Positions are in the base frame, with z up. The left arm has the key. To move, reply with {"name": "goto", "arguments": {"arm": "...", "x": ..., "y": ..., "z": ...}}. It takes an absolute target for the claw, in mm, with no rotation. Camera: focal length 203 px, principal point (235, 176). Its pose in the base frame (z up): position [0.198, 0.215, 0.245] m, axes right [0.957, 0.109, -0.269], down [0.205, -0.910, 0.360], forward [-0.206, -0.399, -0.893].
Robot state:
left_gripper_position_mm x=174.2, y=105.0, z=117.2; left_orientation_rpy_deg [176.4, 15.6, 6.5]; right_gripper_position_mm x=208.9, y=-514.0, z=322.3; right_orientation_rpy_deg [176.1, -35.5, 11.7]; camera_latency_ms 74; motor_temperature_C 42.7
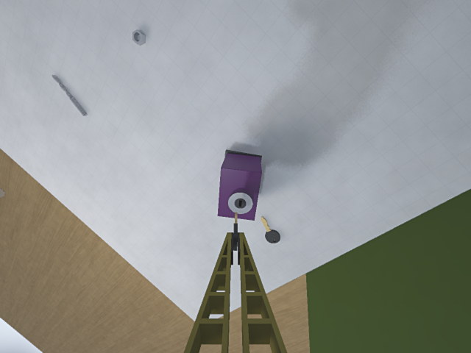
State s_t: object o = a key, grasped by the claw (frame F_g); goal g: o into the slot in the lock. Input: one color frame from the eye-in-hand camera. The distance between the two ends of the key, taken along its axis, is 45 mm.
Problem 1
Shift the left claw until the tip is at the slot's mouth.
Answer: {"name": "goto", "arguments": {"arm": "left", "x": 174.1, "y": 106.7, "z": 101.0}}
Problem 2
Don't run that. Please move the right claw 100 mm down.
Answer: {"name": "goto", "arguments": {"arm": "right", "x": 208.9, "y": -514.0, "z": 222.3}}
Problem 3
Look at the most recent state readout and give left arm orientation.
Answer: [176.4, 15.6, 6.5]
